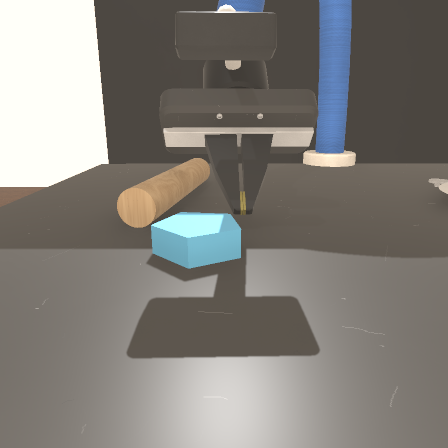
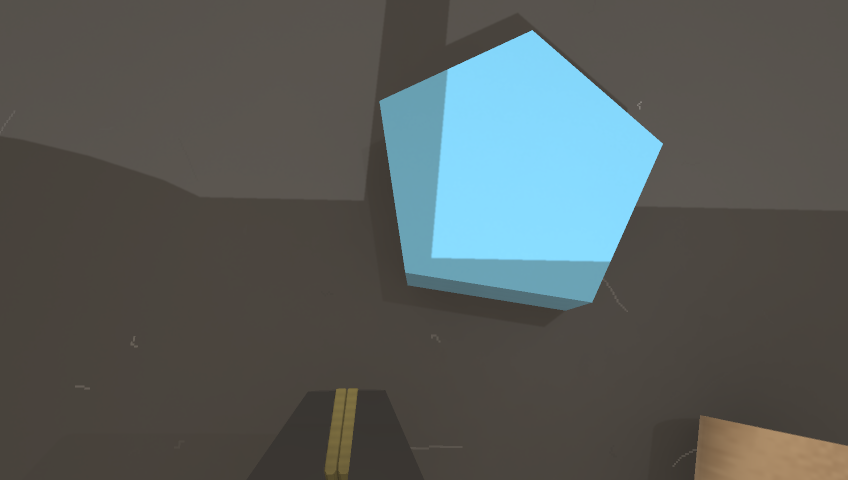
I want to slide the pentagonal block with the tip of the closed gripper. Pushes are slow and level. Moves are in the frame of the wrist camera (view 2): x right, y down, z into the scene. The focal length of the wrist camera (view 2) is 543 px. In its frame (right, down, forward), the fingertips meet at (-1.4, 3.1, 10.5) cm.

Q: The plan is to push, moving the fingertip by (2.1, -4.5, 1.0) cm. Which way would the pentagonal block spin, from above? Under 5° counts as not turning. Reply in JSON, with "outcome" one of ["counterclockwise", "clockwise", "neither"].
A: {"outcome": "clockwise"}

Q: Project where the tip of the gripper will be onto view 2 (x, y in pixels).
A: (454, 172)

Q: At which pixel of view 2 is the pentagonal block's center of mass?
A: (506, 180)
